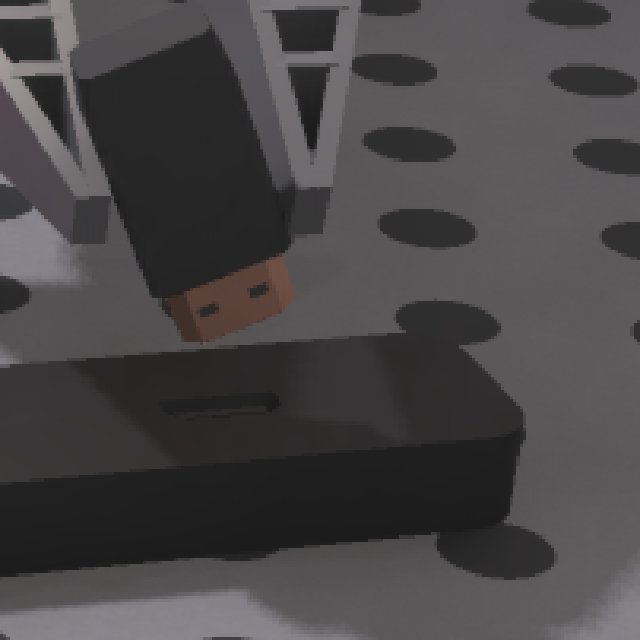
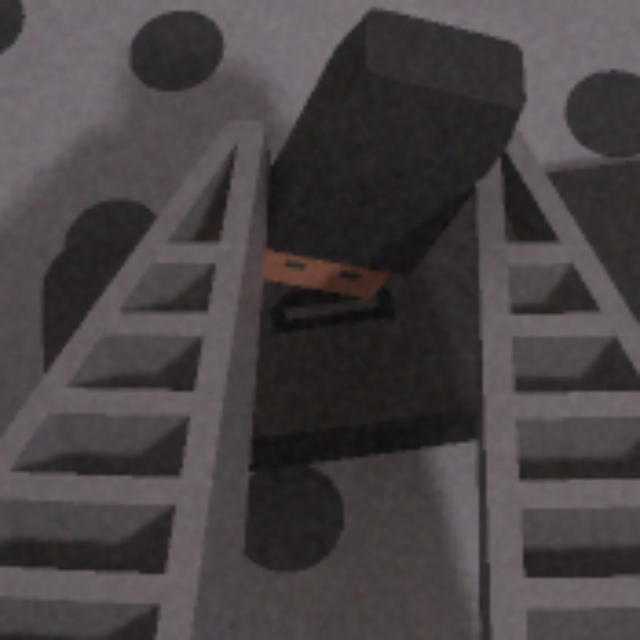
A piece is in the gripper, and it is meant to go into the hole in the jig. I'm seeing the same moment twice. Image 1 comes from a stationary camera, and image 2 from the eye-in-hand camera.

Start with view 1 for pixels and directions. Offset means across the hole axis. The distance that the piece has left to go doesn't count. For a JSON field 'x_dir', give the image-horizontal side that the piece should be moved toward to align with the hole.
left
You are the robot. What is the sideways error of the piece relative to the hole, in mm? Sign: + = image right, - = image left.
+0.9 mm
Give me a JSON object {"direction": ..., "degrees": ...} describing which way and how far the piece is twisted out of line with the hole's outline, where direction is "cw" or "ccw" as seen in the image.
{"direction": "cw", "degrees": 8}
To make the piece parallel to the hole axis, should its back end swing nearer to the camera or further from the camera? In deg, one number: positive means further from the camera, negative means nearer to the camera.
13
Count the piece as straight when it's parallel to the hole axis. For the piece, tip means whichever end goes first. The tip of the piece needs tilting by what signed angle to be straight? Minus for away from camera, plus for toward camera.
+13°
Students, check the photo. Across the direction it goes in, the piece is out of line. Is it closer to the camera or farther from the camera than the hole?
Farther
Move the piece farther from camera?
No
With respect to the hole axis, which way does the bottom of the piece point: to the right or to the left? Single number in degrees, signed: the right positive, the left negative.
21
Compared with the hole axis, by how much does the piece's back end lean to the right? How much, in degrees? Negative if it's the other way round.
-21
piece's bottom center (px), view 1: (239, 318)
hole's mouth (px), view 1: (222, 406)
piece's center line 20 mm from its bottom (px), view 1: (189, 181)
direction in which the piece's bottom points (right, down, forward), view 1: [0.36, 0.72, 0.59]
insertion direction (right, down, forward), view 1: [-0.03, 0.87, 0.50]
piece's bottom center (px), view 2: (311, 271)
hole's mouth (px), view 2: (330, 305)
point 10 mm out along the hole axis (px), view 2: (322, 270)
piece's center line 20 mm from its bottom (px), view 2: (372, 174)
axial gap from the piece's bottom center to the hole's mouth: 11.0 mm
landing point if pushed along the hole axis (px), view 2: (321, 310)
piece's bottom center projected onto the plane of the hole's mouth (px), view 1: (230, 403)
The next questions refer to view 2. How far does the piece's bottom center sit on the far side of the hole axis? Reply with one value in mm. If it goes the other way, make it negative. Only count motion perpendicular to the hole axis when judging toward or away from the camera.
-0.3
